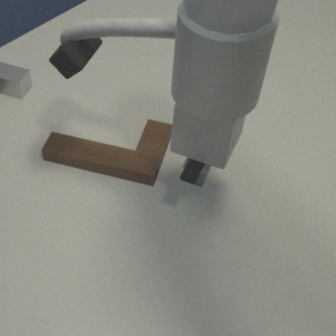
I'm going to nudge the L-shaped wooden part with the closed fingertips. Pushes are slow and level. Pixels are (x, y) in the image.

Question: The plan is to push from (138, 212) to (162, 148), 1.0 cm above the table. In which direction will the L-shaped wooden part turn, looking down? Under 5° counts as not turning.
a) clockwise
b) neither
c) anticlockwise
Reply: c
